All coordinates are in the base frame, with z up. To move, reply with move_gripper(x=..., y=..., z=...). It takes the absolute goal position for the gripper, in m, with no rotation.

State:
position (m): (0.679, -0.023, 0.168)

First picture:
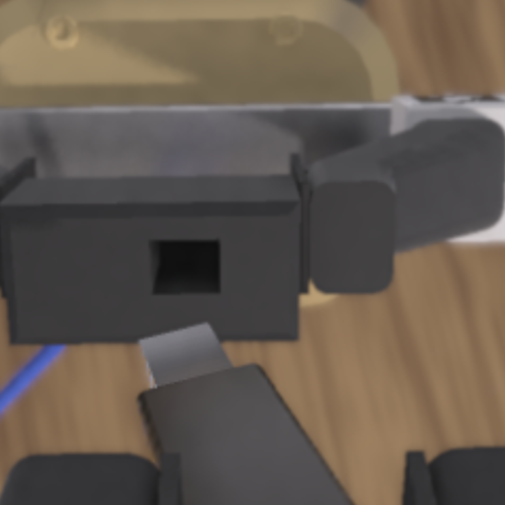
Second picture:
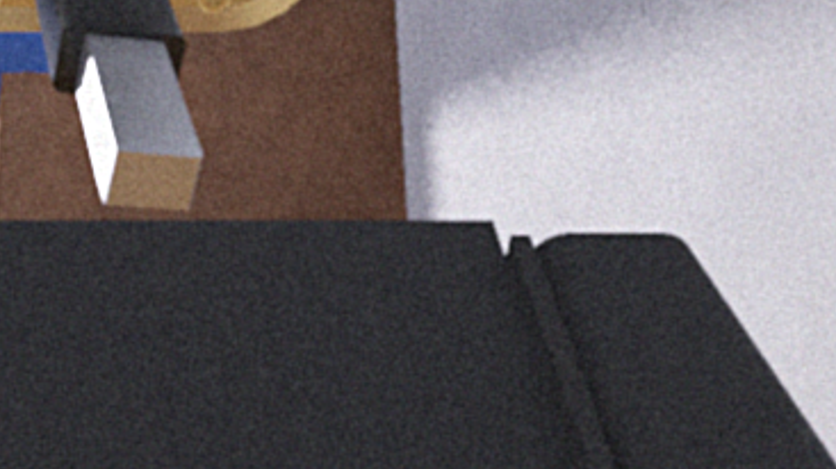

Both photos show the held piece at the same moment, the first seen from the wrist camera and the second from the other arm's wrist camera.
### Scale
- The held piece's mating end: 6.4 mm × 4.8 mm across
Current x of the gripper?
0.679
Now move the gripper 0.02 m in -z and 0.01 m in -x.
move_gripper(x=0.669, y=-0.023, z=0.148)
